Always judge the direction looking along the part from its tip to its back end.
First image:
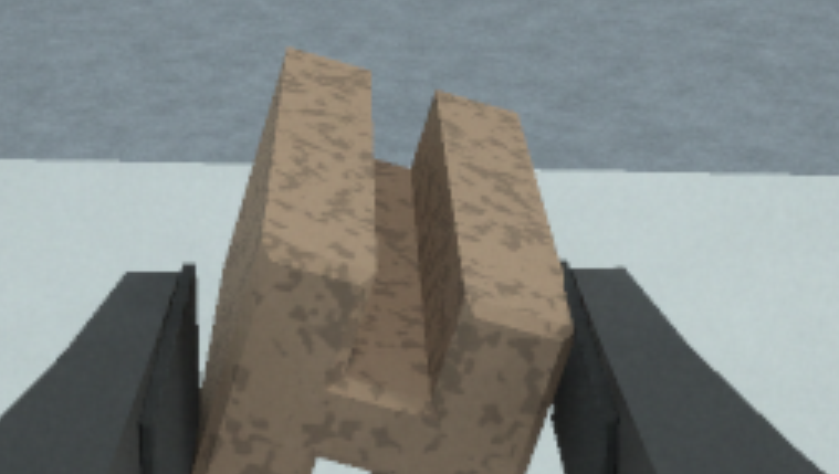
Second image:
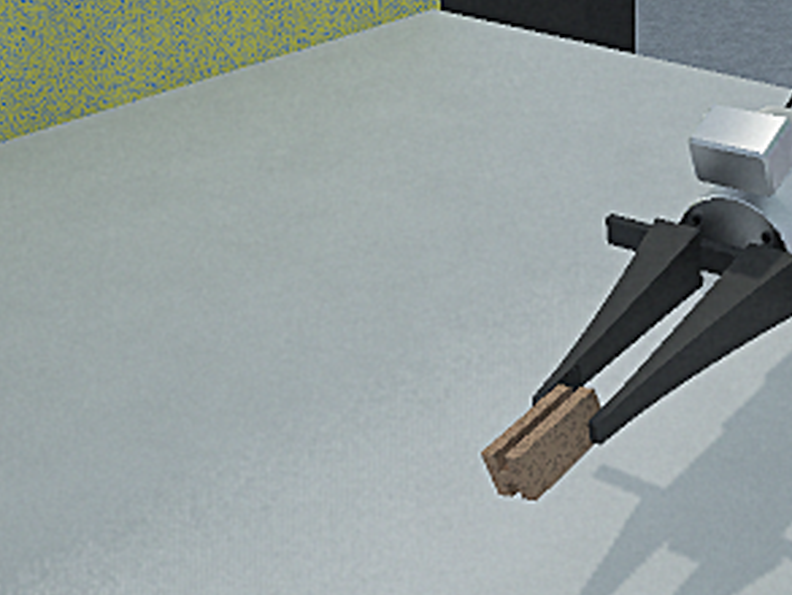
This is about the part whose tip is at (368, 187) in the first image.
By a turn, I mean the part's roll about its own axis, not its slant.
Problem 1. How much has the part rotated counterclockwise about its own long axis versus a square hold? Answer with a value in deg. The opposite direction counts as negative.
17
